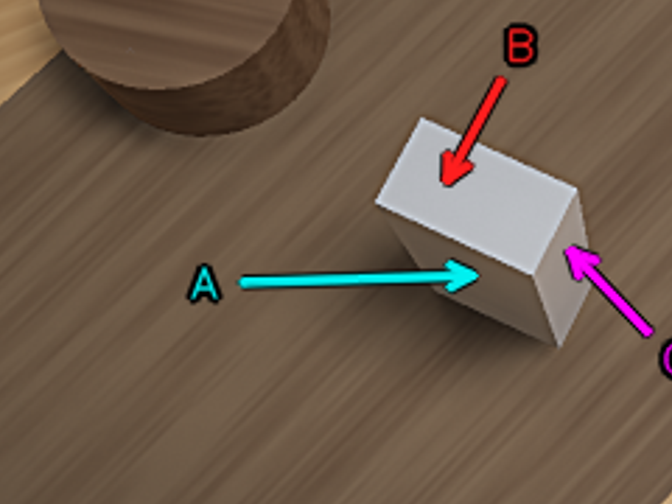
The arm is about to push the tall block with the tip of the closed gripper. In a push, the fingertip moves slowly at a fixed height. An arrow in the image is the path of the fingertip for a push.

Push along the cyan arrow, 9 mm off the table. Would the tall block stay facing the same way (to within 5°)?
Yes.
